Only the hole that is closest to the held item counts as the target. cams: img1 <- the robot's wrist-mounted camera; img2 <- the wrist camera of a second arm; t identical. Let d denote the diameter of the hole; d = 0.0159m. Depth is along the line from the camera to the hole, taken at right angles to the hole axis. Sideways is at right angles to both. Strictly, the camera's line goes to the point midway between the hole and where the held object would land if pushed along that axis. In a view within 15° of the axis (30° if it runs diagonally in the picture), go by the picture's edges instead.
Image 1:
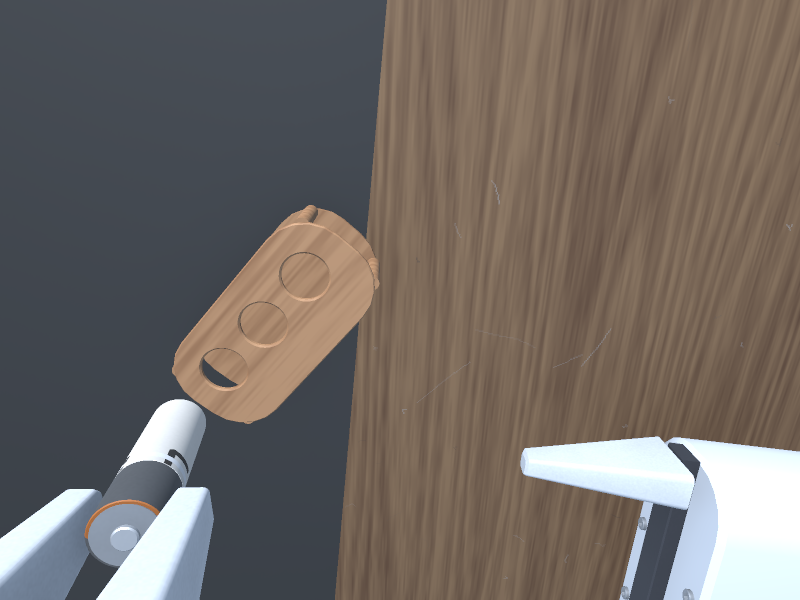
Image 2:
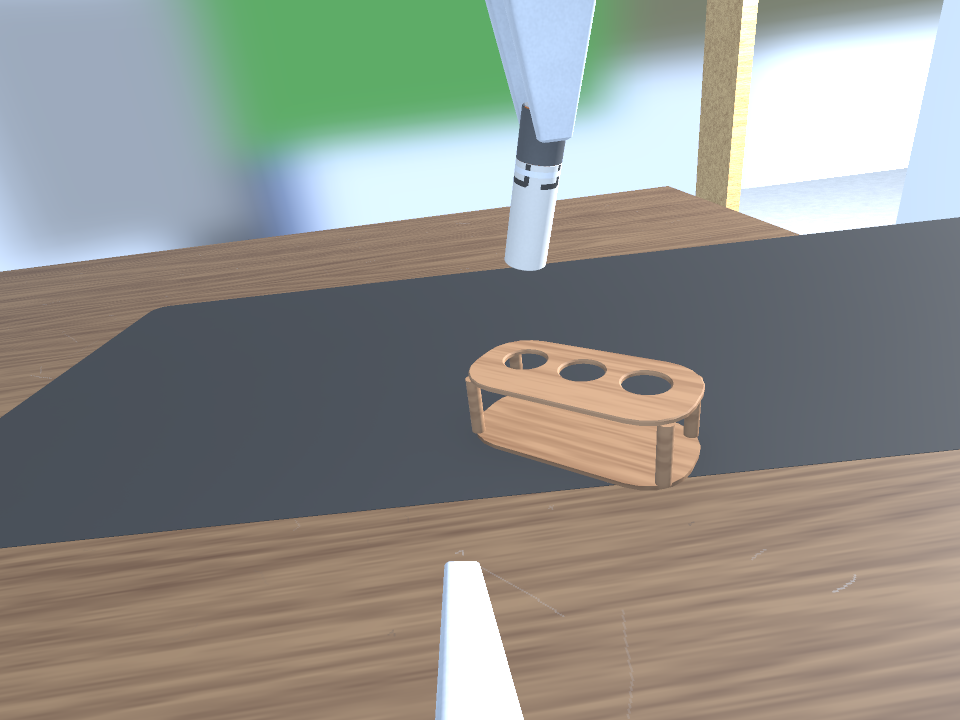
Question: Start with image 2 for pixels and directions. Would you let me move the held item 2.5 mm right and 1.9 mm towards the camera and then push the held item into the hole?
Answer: Not yet. That move goes the wrong way. Tilt the held item's tail end 11° left and 9° away from the camera, pivoting on its tip. Move the held item 2.5 mm left and 1.9 mm towards the camera. Then guide it straight in.
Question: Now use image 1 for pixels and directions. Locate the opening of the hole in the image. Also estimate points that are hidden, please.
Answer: (223, 369)
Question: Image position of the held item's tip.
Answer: (179, 422)
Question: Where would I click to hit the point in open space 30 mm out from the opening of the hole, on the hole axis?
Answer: (193, 419)
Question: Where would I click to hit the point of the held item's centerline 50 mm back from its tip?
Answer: (126, 535)
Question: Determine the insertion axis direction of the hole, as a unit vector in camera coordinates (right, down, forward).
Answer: [-0.03, -0.35, 0.94]
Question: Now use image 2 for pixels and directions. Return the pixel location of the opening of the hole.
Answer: (525, 359)
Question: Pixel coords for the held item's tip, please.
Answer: (525, 262)
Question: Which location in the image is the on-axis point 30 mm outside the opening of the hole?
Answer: (519, 281)
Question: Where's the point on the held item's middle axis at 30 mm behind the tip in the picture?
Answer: (537, 174)
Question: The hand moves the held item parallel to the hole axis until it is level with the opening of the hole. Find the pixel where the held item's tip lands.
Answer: (532, 356)
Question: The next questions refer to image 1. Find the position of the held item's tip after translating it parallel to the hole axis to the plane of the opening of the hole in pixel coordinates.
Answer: (218, 362)
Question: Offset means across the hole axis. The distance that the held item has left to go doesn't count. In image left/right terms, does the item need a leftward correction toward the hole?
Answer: No
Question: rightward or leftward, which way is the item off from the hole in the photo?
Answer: leftward
